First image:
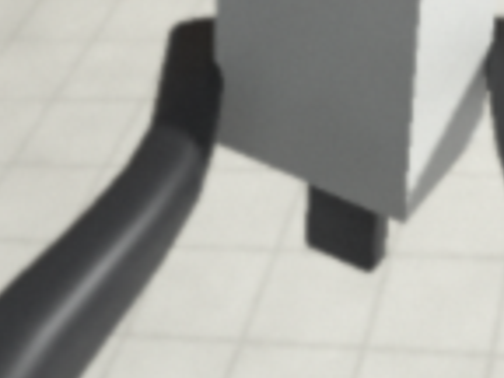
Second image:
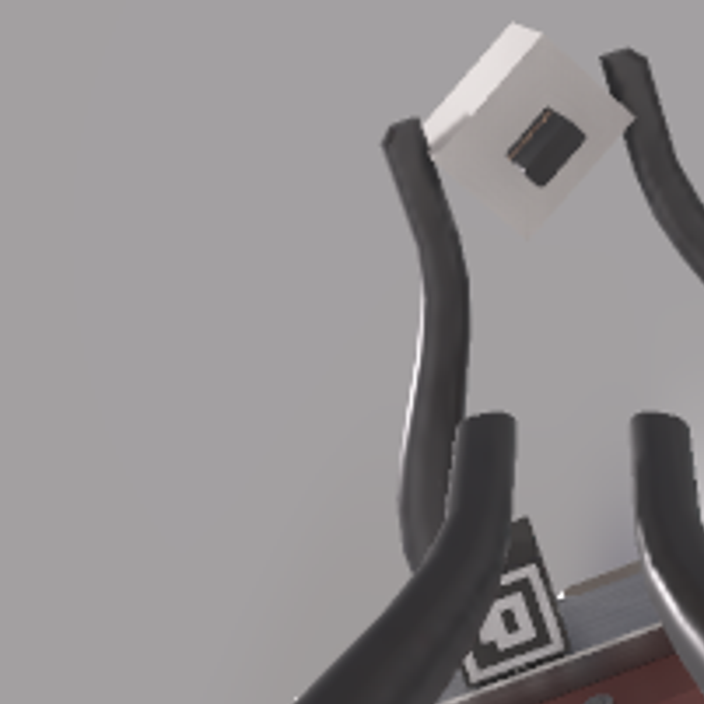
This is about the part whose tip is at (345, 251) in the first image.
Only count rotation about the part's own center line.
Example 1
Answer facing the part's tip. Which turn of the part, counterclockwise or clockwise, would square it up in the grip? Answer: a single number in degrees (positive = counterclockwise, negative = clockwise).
-30.5

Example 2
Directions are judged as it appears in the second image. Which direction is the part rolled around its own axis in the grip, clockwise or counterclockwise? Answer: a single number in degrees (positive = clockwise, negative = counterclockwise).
-30.5

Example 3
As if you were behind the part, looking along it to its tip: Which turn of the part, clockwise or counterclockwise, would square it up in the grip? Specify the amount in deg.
Counterclockwise, 30.5°
